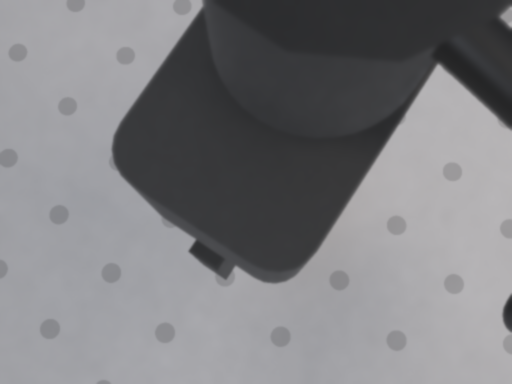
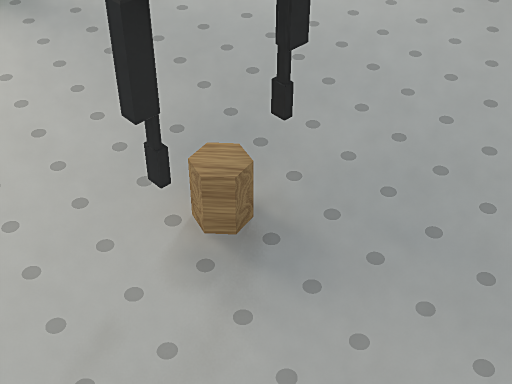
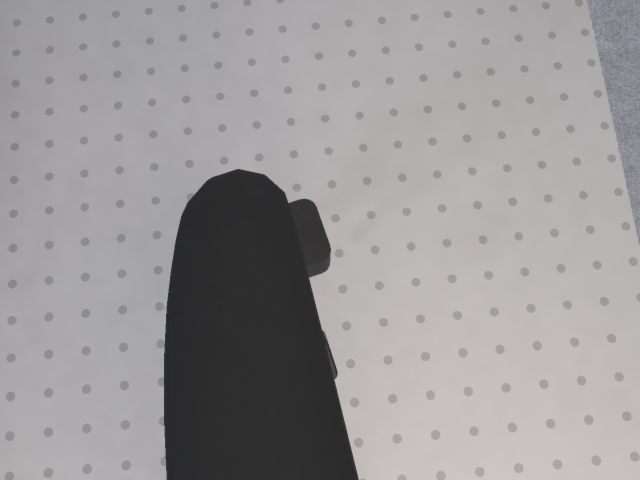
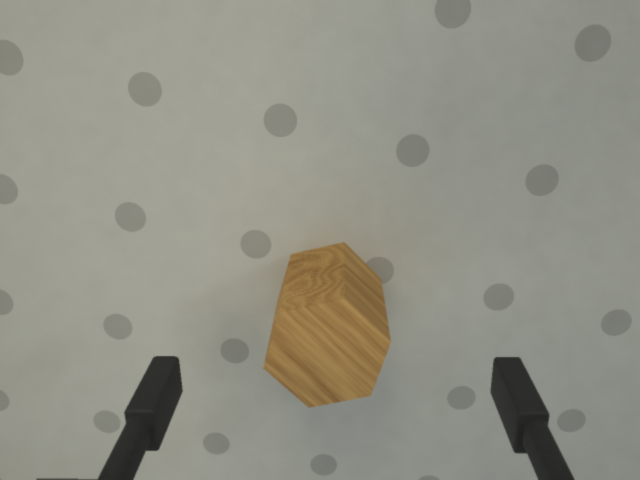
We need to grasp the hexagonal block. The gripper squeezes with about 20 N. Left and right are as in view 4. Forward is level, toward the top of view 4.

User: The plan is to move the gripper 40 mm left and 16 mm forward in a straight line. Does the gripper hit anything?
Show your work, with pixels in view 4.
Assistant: Path of the gripper's tip: (335, 374) to (189, 322)
Height above the table: 53 mm to 53 mm
Nothing is in the way.
Answer: No.
